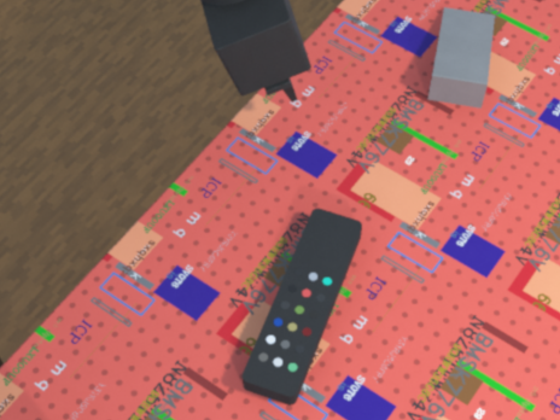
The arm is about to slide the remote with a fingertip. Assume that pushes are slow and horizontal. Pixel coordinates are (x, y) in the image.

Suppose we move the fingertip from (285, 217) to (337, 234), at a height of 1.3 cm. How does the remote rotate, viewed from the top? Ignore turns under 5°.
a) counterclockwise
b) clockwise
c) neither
b
